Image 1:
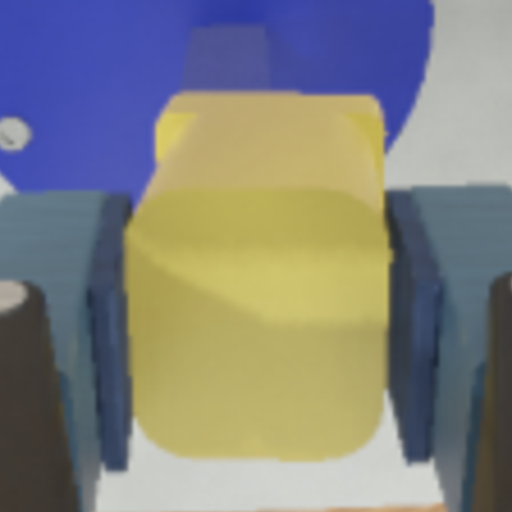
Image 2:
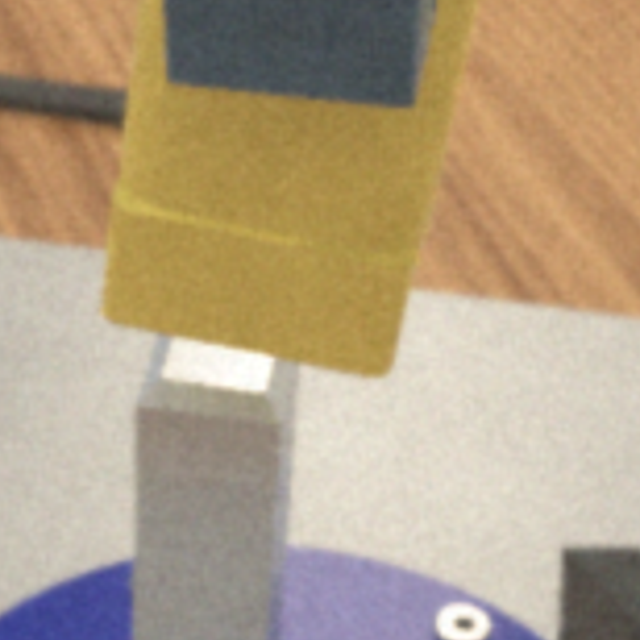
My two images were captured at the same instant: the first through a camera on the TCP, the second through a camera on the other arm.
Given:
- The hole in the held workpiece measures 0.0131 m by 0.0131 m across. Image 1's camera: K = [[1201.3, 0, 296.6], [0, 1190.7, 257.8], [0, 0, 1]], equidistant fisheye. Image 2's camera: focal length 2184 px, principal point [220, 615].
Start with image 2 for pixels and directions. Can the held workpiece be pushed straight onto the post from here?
Not yet. Swing the held workpiece's back end 5° to the left and 3° toward the viewer, pivoting on its leading end. Shift the held workpiece 3.4 mm to the left and 6.2 mm away from the viewer. Then slide it straight on.
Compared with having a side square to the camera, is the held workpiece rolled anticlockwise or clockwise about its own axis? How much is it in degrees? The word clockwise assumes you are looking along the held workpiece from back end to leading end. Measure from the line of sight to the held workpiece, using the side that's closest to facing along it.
clockwise, 5°
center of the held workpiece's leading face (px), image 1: [273, 194]
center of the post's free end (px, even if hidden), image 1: [223, 191]
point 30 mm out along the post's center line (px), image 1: [219, 302]
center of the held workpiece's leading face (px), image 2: [267, 276]
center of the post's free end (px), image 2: [221, 353]
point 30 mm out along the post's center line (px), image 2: [234, 30]
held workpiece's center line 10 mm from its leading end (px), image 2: [285, 163]
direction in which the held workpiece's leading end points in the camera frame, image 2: [-0.12, 0.75, 0.66]
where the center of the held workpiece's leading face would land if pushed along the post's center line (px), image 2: [259, 401]
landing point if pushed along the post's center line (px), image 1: [271, 157]
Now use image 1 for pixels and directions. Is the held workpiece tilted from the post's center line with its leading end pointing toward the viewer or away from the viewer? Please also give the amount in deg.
away, 5°
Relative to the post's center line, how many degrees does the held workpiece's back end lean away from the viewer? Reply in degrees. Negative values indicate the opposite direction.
-5
